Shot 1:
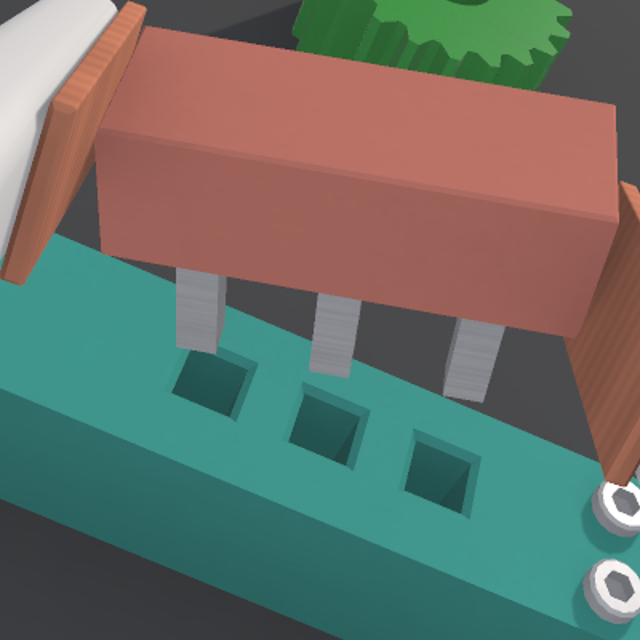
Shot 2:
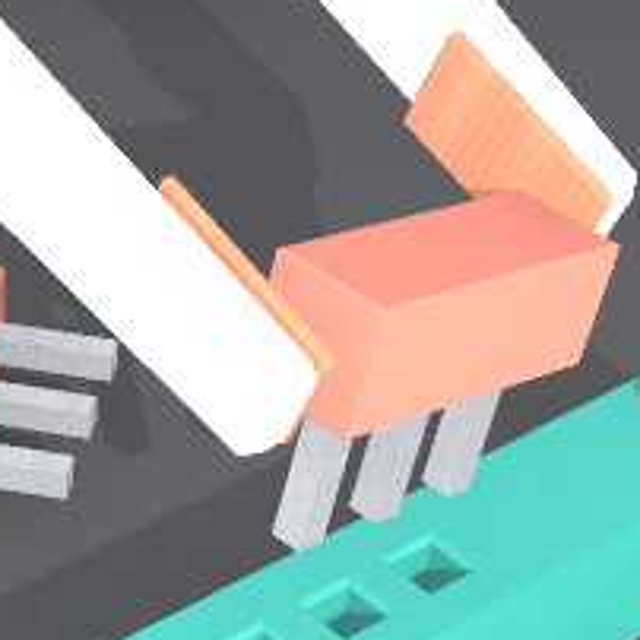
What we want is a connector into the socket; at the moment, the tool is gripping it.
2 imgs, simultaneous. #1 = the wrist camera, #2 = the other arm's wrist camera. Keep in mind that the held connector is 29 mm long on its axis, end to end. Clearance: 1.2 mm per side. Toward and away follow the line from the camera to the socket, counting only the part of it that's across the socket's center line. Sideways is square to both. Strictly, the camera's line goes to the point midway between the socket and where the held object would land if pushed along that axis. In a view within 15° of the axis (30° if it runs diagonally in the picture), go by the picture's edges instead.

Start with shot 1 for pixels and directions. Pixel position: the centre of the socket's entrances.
x=327, y=425
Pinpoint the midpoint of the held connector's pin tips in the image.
x=331, y=358
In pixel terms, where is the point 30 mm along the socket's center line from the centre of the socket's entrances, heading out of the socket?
x=444, y=229
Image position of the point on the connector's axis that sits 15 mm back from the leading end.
x=348, y=243
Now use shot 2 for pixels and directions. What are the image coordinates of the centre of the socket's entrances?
x=347, y=607
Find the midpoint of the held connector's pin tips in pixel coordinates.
x=373, y=510
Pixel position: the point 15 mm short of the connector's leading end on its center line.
x=415, y=376
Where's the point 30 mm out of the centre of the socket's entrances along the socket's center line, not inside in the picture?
x=379, y=363
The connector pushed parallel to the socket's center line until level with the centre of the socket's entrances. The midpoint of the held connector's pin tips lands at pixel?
x=361, y=592
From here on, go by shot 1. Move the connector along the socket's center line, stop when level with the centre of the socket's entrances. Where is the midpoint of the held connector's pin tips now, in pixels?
x=297, y=420
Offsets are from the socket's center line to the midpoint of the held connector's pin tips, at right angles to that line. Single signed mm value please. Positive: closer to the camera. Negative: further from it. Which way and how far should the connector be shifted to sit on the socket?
-1
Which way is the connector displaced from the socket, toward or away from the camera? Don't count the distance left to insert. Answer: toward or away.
toward
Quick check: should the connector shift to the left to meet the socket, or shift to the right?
It should shift to the right.
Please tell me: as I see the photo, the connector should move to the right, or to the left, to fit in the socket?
To the right
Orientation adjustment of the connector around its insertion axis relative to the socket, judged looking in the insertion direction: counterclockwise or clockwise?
clockwise
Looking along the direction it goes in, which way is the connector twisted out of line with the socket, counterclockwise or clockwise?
It's twisted 5° counterclockwise out of line.
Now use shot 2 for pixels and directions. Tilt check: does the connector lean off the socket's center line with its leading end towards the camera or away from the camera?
Towards
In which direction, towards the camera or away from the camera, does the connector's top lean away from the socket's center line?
Away
